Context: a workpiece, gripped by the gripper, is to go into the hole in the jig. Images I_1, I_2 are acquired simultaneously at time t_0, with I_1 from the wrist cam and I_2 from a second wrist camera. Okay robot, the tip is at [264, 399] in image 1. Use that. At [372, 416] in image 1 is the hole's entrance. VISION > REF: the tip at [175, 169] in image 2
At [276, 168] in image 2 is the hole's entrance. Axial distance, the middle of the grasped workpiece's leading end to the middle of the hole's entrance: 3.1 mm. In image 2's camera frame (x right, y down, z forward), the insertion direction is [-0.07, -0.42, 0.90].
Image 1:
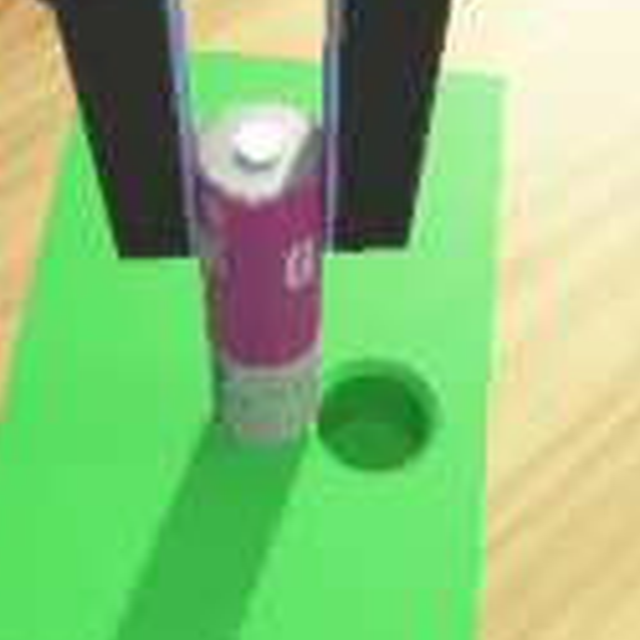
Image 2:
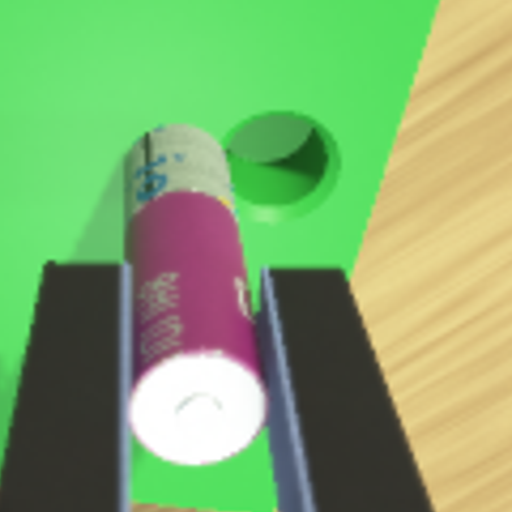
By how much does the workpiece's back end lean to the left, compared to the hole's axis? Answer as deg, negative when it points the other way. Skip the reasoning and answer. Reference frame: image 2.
0
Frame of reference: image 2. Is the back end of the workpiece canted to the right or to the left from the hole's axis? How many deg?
0 degrees
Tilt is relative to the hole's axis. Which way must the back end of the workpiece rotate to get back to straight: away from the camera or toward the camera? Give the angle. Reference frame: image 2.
Away from the camera, 2°
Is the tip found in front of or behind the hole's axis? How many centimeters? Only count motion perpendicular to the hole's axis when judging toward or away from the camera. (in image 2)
In front, 0.42 cm
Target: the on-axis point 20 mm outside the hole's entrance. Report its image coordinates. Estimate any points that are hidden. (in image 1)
[381, 336]
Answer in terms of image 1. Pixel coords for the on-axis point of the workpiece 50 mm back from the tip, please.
[259, 147]
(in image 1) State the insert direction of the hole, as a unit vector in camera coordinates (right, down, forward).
[0.02, 0.52, 0.85]
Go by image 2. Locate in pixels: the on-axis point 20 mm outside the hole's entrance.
[295, 249]
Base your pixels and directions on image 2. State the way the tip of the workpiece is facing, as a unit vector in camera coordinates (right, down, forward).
[-0.07, -0.38, 0.92]
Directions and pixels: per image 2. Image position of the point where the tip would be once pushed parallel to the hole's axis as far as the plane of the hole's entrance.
[174, 158]
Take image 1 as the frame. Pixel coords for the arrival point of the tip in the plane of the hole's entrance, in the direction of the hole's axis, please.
[264, 411]
